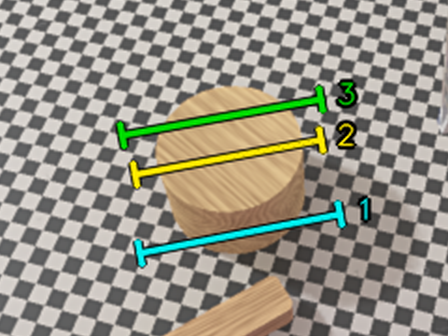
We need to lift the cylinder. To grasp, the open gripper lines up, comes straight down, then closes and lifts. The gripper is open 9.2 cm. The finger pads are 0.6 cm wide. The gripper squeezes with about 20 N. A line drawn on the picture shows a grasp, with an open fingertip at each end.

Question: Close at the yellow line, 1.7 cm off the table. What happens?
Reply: It's held firmly, and lifts cleanly.
